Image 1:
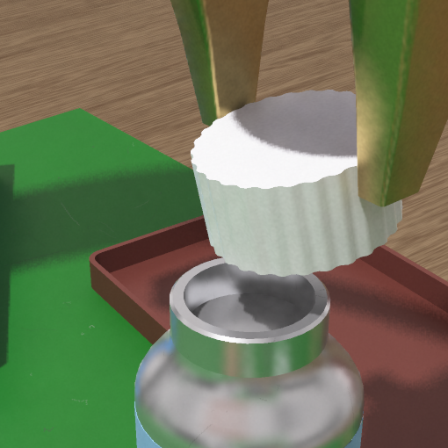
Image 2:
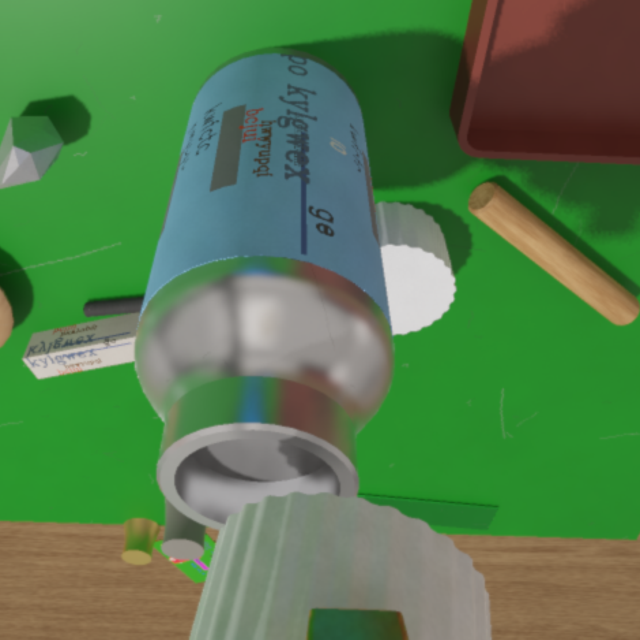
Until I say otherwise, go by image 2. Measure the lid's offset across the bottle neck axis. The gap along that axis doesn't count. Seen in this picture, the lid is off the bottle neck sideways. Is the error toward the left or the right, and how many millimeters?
Toward the right, 14.8 mm

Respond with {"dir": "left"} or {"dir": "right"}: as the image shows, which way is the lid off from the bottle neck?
{"dir": "right"}

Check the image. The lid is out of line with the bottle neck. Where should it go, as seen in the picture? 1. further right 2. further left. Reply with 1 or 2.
2

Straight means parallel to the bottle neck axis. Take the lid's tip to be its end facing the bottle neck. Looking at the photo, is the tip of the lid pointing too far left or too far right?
It's pointing too far right.

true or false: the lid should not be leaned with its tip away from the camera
true

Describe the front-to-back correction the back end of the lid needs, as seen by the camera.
Leaning away from the camera
